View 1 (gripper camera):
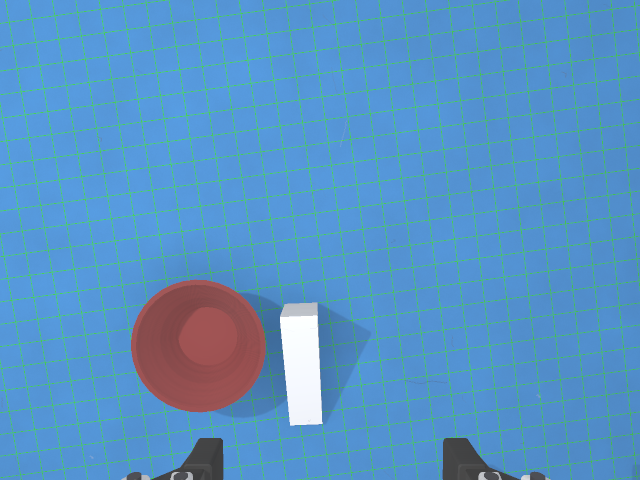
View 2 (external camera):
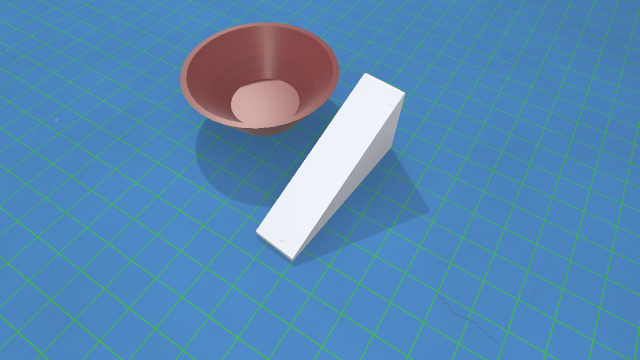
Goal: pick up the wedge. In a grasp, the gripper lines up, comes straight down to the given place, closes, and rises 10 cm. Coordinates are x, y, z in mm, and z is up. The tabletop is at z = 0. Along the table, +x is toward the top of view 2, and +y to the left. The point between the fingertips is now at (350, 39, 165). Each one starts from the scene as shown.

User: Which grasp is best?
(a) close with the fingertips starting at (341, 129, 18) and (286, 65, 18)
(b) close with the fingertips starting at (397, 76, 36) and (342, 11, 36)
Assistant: (b)

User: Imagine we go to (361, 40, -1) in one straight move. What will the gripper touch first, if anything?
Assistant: The bowl
